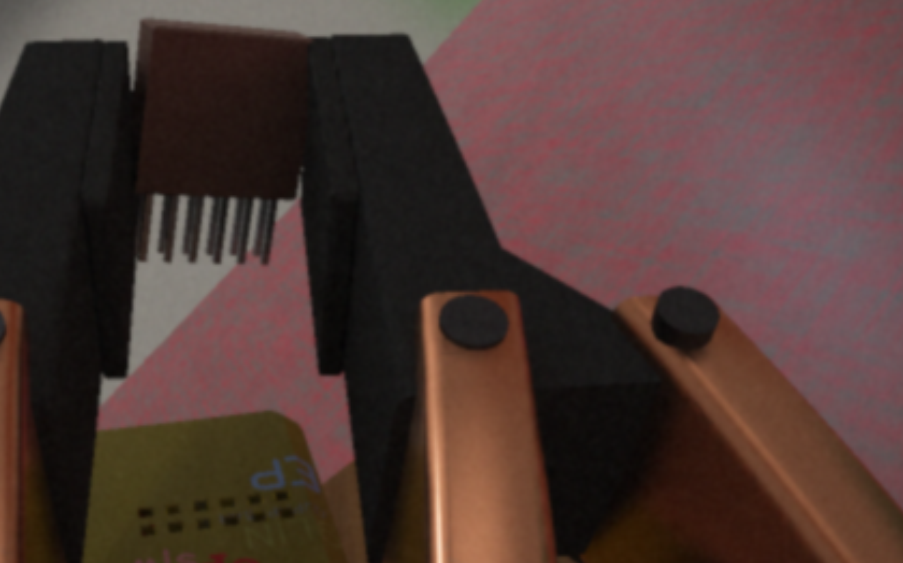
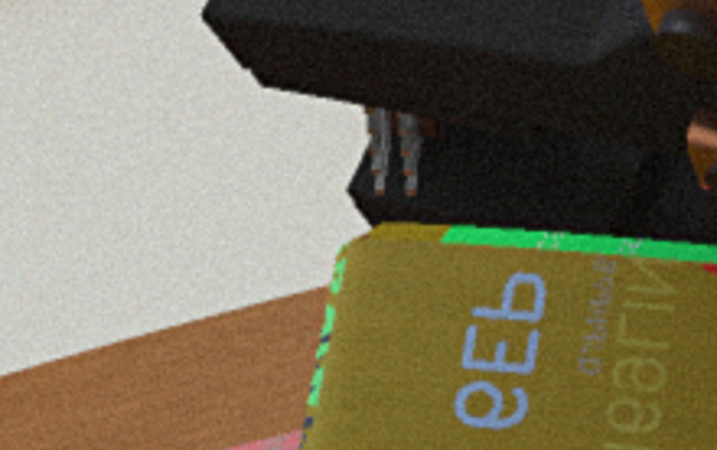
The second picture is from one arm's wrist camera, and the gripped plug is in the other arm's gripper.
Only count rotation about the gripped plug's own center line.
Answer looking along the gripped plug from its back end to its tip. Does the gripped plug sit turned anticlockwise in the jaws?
Yes
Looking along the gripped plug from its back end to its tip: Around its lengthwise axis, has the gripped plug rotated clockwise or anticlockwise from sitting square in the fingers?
Anticlockwise
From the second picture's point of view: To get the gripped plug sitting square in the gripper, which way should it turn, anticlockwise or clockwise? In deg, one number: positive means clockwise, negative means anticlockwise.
-16
